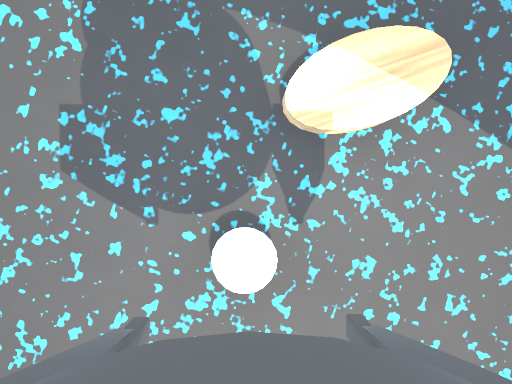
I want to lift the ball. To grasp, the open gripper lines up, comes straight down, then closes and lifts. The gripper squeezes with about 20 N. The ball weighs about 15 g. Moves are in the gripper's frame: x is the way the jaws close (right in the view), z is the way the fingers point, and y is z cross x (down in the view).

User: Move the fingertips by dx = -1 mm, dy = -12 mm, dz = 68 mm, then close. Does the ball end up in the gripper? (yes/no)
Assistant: yes

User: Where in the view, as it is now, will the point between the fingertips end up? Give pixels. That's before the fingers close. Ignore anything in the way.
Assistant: (245, 259)
